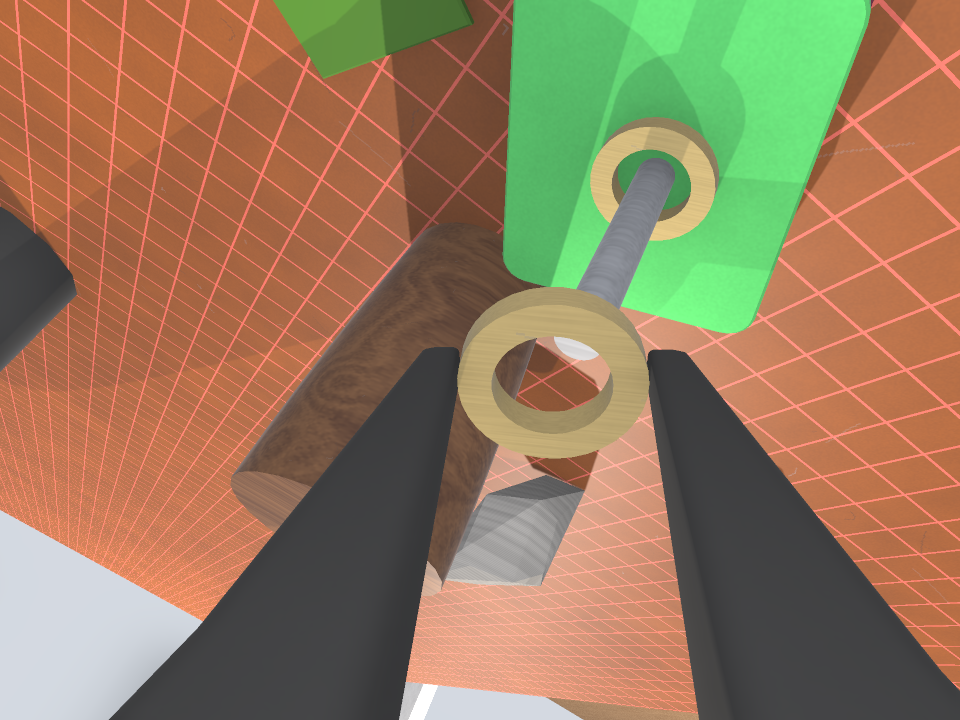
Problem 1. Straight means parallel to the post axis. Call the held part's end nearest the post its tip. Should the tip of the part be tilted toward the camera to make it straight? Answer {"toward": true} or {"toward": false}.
{"toward": true}

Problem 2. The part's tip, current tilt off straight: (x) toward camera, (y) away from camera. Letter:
y

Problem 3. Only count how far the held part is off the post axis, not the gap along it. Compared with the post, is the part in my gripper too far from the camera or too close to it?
It's too close to the camera.

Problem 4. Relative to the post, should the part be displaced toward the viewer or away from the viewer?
Away from the viewer

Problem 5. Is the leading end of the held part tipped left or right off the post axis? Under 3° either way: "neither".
Left

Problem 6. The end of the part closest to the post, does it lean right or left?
It leans left.

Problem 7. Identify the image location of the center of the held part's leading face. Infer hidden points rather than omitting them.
[552, 366]

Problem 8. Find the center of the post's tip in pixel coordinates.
[577, 340]

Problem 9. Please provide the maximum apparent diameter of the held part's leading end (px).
183 px

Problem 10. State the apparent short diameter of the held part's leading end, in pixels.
149 px

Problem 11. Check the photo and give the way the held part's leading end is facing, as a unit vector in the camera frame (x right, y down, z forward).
[0.10, -0.57, 0.82]

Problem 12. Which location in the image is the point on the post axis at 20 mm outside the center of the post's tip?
[531, 439]

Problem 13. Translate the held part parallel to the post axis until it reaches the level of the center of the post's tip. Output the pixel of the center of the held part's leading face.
[578, 313]
